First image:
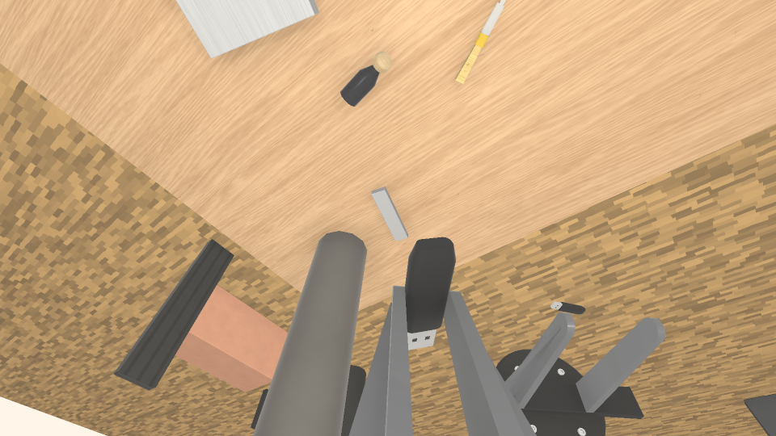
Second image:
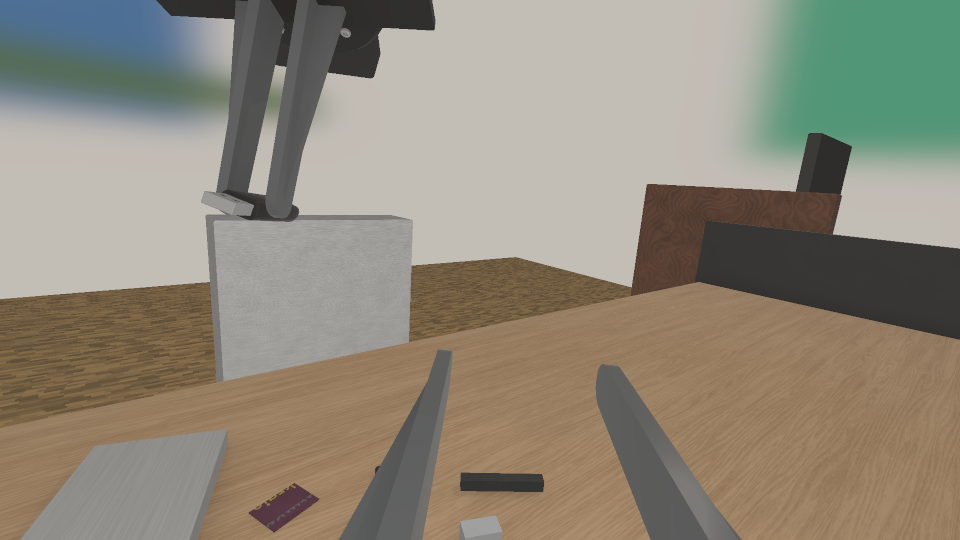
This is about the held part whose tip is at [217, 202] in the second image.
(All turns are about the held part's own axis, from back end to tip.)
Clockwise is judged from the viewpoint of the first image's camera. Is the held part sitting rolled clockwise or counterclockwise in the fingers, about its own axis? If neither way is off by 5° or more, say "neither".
counterclockwise

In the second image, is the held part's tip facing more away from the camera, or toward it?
toward

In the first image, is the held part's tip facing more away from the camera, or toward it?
away

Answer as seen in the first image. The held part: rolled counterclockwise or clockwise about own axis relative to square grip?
counterclockwise
